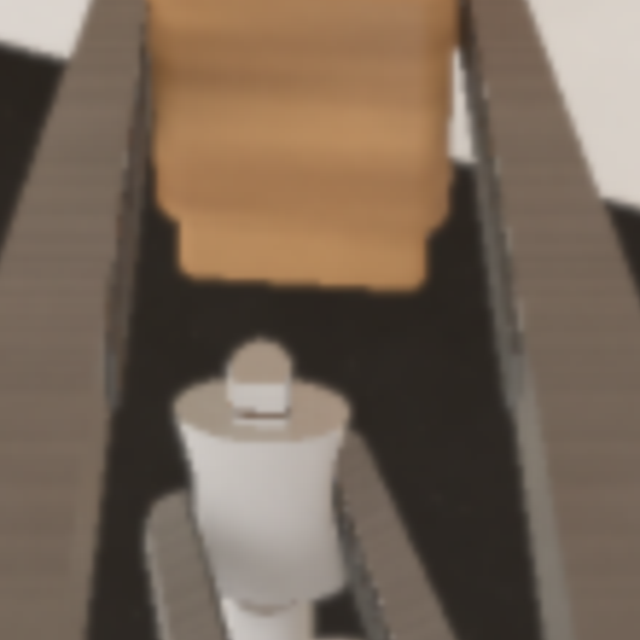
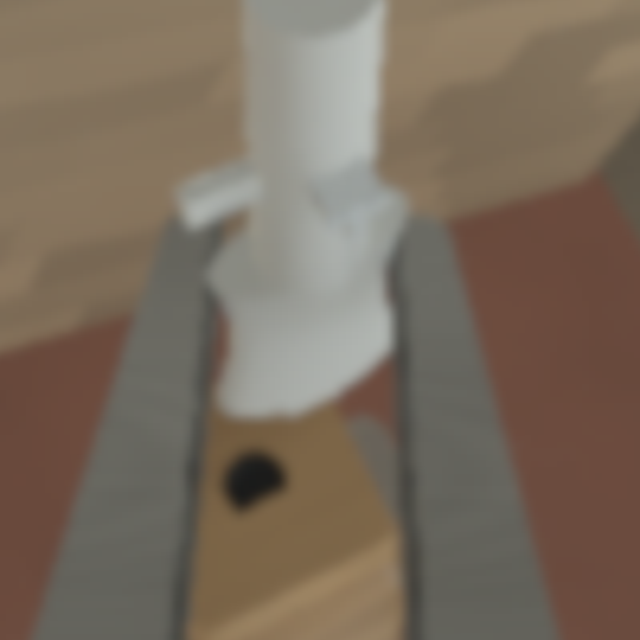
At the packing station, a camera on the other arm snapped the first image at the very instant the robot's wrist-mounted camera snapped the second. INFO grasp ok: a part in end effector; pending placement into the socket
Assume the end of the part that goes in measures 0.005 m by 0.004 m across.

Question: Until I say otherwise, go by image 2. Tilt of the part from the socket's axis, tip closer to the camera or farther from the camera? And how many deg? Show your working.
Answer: If it were straight, the part would be seen about 24° from end-on
It's seen about 22° from end-on
Its rear end leans 24 - 22 = 2° closer to the camera, so its tip points farther from the camera
Answer: farther, 2°
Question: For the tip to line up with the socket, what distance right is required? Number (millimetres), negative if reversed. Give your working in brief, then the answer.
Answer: Tip at (306, 388), socket at (255, 483)
Gap along the axis ≈ 19.0 mm
Pushed straight in, it lands at (306, 486)
Its miss has a component of 51.8 px right
Scale that way ≈ 11.79 px/mm
Offset = 51.8 / 11.79 = 4.4 mm
Answer: -4.4
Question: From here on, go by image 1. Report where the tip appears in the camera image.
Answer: (260, 367)
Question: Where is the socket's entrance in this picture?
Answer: (308, 179)
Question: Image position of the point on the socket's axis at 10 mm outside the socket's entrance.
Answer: (308, 269)
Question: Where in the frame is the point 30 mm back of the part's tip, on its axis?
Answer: (266, 610)
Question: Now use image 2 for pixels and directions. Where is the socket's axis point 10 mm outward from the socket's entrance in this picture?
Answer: (252, 433)
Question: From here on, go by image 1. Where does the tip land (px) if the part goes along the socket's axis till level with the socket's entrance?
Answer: (257, 200)
